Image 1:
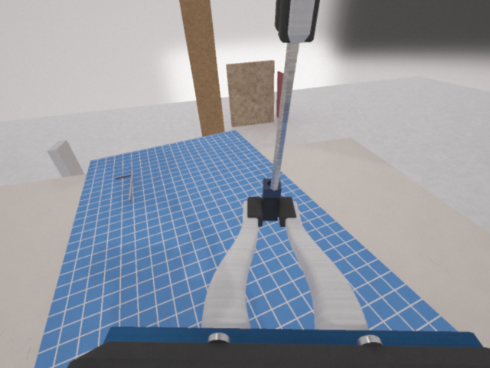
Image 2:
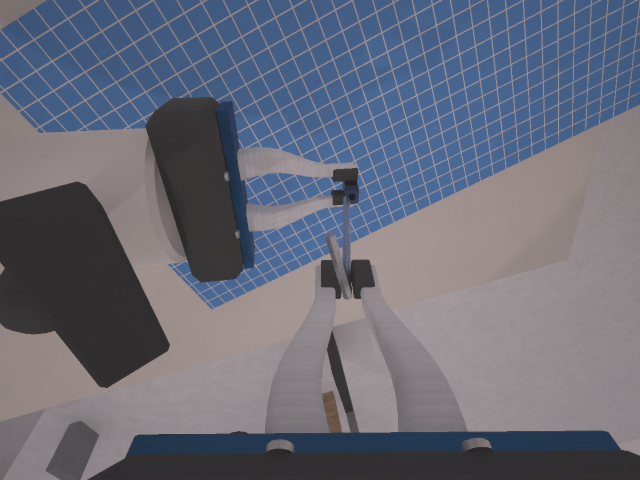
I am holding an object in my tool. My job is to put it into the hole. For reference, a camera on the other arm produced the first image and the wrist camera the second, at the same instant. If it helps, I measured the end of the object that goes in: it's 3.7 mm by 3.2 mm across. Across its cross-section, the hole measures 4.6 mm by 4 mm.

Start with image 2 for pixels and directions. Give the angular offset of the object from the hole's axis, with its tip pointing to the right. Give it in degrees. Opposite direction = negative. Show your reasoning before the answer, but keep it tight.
Tip at (346, 198)
50 mm back along its center line: (346, 253)
If it were straight, that would be at (355, 251)
The difference has a component of 8.8 px to the left
At about 2.38 px/mm, that's 8.8 / 2.38 = 3.7 mm
Its back end leans asin(3.7 / 50) = 4° that way, so its tip points to the right
=> 4

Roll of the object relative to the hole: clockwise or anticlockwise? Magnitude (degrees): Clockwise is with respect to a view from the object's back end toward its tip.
Hard to tell from this view: probably between 2° anticlockwise and 37° anticlockwise. I'd look again from closer, or from another side.

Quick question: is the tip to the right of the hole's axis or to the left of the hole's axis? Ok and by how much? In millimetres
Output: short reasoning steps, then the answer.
Tip at (346, 198), hole at (352, 196)
Gap along the axis ≈ 0.3 mm
Pushed straight in, it lands at (346, 198)
Its miss has a component of 5.8 px to the left
Scale that way ≈ 1.82 px/mm
Offset = 5.8 / 1.82 = 3.2 mm
=> 3.2 mm left
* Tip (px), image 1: (274, 187)
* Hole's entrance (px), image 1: (272, 183)
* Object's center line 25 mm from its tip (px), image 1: (280, 142)
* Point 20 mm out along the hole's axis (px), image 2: (355, 214)
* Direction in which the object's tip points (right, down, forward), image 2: [0.07, -0.57, 0.82]
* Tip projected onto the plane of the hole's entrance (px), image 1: (274, 188)

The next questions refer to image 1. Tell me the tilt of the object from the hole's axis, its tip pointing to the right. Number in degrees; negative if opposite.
-1
